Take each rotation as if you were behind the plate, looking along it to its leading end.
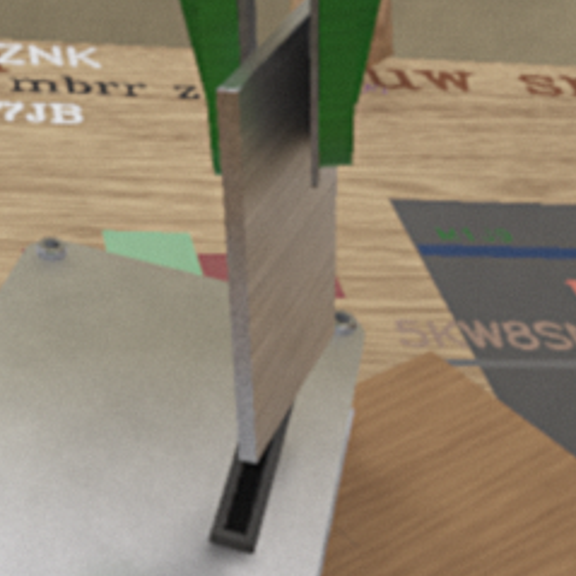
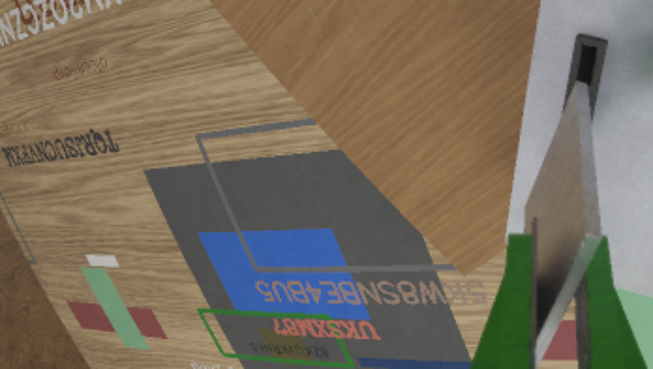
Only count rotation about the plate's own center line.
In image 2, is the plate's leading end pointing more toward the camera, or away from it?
Away
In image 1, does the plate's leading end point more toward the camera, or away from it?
Away
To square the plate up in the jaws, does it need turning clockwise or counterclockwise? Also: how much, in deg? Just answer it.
Counterclockwise, 17.6°
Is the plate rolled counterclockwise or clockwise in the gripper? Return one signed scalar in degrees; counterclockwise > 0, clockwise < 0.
-17.6
